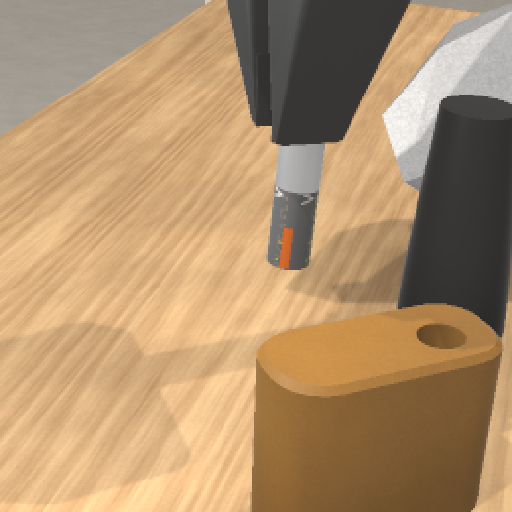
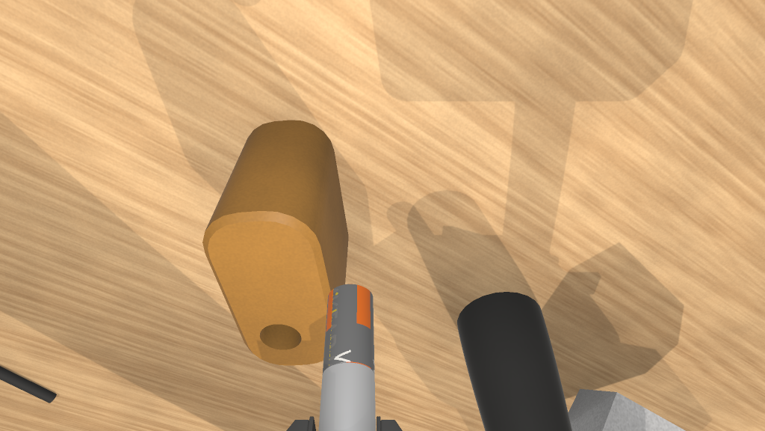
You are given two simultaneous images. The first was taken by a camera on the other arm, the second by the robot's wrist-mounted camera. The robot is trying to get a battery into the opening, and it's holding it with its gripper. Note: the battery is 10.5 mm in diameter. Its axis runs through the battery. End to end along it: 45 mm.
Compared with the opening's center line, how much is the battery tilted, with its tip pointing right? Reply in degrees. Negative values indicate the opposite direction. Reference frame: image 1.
-3.4
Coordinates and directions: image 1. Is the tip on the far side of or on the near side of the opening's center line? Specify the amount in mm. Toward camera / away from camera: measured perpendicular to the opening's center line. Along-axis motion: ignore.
far side, 6.1 mm
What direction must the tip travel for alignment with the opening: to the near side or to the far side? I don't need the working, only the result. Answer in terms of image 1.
near side
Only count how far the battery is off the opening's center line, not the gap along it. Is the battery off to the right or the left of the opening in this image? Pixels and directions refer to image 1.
The left
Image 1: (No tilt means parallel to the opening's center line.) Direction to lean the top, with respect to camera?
Toward the camera.
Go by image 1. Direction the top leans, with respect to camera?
Away from the camera.
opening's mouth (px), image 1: (441, 335)
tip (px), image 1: (288, 262)
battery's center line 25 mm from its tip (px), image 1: (299, 164)
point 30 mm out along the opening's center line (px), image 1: (456, 224)
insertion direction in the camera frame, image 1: [-0.10, 0.86, 0.50]
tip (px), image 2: (350, 297)
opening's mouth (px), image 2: (280, 337)
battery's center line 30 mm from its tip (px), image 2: (347, 428)
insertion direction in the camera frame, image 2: [0.00, -0.62, 0.78]
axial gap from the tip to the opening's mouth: 13.1 mm
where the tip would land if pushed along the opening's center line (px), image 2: (352, 258)
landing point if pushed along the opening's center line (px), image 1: (285, 309)
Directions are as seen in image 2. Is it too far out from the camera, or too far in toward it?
Too far in toward the camera, 36.0 mm.
